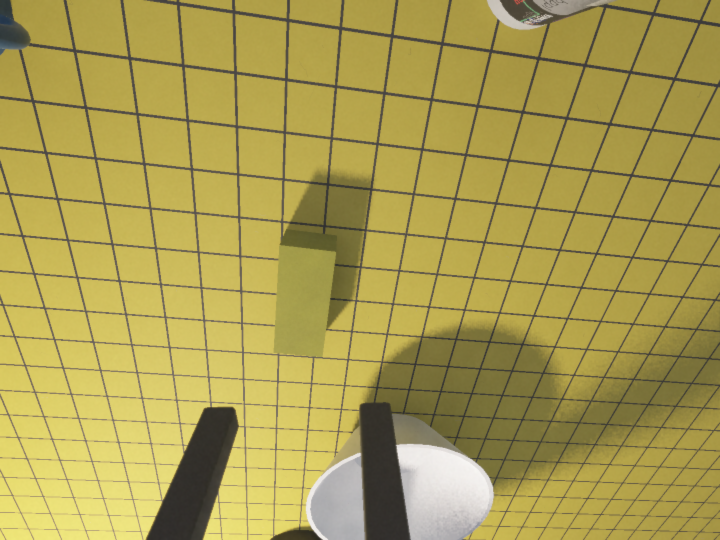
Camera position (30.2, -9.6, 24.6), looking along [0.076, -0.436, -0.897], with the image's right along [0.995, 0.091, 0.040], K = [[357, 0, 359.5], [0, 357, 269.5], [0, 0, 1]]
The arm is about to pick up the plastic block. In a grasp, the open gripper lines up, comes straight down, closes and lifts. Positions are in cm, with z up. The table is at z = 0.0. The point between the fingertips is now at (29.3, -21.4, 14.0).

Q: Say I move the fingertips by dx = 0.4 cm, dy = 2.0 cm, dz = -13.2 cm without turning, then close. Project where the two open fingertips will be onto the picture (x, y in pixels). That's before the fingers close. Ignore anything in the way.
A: (292, 245) and (360, 245)

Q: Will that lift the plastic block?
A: No.

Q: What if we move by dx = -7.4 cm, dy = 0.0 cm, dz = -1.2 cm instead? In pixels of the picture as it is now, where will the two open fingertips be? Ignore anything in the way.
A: (67, 385) and (185, 382)

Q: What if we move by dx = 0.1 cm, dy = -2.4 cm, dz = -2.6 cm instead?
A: (257, 408) and (355, 405)

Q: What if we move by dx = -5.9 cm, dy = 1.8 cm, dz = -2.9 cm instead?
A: (117, 329) and (229, 327)

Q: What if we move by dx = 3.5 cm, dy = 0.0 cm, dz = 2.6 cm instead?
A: (320, 478) and (460, 473)
